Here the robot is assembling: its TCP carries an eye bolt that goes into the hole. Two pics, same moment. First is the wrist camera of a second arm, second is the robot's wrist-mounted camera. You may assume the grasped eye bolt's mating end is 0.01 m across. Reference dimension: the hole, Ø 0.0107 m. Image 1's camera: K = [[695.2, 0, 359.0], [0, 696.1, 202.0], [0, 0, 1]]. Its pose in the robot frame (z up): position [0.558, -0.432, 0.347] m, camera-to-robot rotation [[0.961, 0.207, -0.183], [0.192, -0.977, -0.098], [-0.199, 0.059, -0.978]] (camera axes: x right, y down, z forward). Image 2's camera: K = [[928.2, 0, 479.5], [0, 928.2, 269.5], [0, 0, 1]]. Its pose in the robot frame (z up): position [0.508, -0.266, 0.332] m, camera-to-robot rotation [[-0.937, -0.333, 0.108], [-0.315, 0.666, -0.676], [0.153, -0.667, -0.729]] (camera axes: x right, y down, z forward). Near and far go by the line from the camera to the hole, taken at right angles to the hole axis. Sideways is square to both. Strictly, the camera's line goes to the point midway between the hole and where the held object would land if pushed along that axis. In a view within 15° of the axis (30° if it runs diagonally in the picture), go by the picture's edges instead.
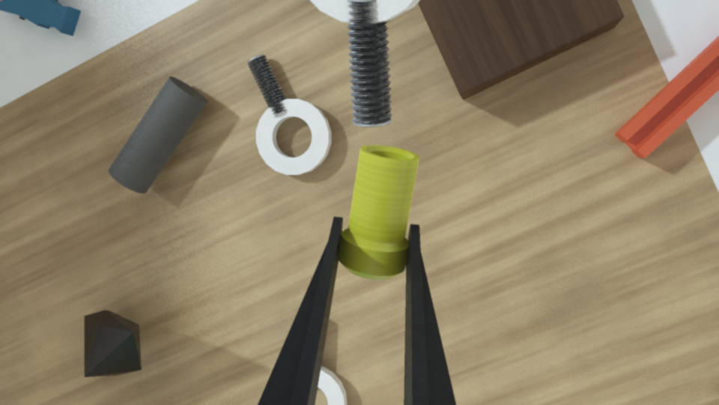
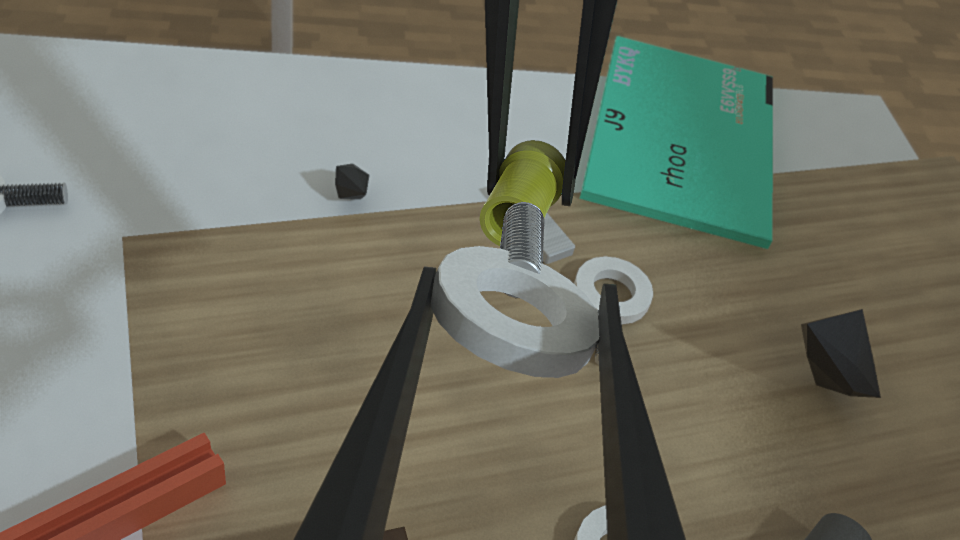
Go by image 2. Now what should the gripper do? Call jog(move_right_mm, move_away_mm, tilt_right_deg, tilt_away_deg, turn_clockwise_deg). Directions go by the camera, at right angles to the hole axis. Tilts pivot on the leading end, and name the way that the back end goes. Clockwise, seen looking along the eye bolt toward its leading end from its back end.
jog(-3.0, 8.2, -9, 9, 0)
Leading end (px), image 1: (372, 122)
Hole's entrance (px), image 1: (390, 152)
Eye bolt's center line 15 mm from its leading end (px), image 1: (369, 61)
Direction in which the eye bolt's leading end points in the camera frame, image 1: [0.05, 0.93, 0.36]
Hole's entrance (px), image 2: (508, 222)
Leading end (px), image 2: (524, 219)
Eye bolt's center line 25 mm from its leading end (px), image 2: (519, 269)
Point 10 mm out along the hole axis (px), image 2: (498, 242)
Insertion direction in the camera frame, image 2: [0.28, -0.52, 0.80]
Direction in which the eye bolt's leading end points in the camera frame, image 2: [0.08, -0.48, 0.87]
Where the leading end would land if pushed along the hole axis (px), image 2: (531, 204)
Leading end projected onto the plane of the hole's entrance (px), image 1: (367, 154)
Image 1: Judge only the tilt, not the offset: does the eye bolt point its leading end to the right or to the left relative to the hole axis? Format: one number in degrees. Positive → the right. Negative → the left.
+11
